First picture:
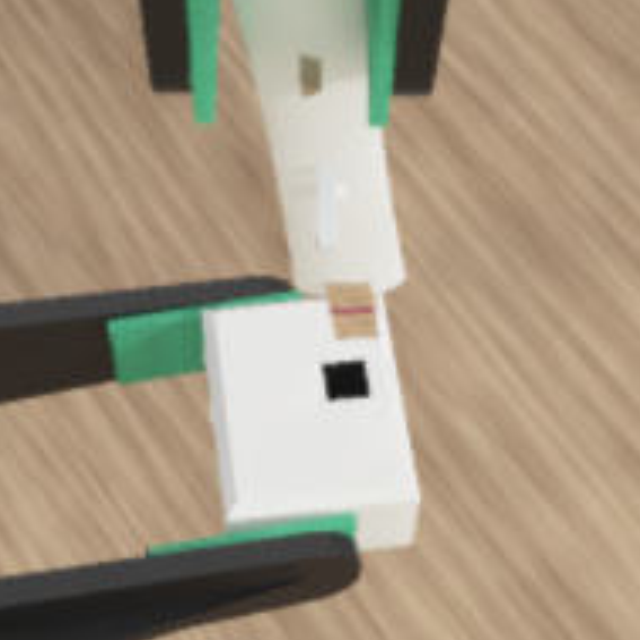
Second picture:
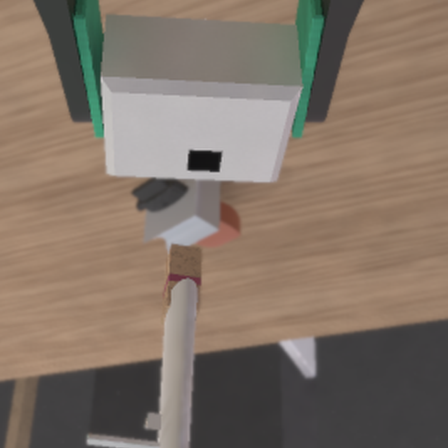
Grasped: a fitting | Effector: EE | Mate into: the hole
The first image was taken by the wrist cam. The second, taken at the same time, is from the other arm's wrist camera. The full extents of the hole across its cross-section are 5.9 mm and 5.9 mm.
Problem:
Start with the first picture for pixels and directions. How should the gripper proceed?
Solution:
Swing the fitting's tail end 7 degrees right and 4 degrees farther from the camera, pivoting on its leading end. Twist it 8 degrees counterclockwise, as seen from its tail end. Move the fitting 0.8 mm left and 3.5 mm farther from the camera. Then push it straight in.
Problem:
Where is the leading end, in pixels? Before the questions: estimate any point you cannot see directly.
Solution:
[356, 321]
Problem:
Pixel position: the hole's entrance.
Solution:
[346, 380]
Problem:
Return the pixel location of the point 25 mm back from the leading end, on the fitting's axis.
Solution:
[337, 207]
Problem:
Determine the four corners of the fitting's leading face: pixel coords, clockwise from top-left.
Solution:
[335, 303], [378, 301], [378, 338], [335, 341]
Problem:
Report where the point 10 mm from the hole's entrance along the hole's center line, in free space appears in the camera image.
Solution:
[349, 340]
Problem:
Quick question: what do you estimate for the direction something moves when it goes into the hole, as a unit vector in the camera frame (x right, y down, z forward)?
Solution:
[0.00, 0.48, 0.88]
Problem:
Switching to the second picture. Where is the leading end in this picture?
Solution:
[183, 254]
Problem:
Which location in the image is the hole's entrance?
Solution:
[204, 161]
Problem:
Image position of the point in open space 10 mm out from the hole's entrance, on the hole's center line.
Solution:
[204, 206]
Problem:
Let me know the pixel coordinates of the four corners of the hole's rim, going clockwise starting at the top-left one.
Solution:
[189, 150], [222, 151], [219, 171], [187, 170]
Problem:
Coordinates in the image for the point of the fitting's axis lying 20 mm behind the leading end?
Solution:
[178, 355]
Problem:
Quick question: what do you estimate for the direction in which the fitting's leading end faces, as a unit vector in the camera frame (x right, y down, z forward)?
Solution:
[0.03, -0.80, 0.60]
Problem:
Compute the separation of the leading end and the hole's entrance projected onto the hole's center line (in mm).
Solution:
20.2
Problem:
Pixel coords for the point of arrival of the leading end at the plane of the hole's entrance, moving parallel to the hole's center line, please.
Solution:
[184, 160]
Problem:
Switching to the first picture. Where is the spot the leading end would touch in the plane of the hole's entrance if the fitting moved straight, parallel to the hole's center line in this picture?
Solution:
[349, 403]
